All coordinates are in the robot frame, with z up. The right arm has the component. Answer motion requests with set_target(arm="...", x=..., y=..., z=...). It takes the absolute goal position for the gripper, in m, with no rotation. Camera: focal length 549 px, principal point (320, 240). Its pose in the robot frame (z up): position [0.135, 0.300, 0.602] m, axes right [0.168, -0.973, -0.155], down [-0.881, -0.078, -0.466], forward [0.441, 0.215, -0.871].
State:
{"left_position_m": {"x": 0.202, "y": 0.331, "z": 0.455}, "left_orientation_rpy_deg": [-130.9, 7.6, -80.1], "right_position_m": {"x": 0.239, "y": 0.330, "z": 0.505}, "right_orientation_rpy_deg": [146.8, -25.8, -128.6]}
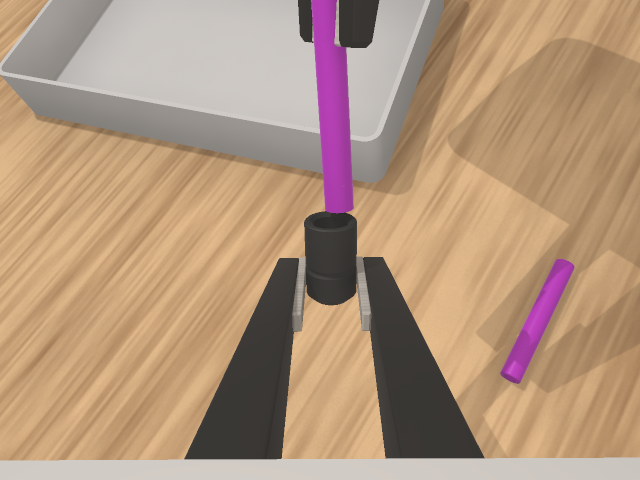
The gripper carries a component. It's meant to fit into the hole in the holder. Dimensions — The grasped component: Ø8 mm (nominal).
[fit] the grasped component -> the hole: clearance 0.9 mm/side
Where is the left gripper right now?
{"x": 0.202, "y": 0.331, "z": 0.455}
